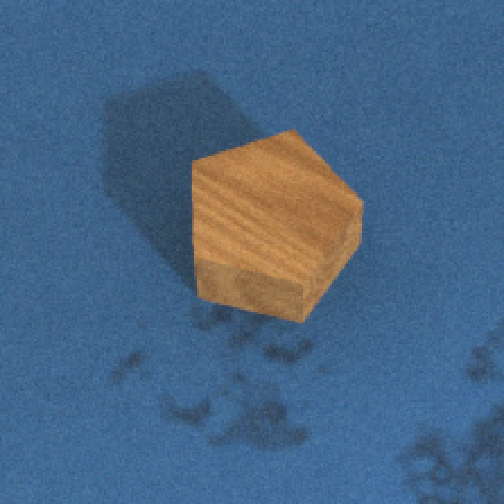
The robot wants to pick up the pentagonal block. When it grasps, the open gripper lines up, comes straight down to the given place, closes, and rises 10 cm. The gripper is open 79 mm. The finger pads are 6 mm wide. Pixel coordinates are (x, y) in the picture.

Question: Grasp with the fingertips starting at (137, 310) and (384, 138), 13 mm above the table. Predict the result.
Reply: It's held firmly, and lifts cleanly.
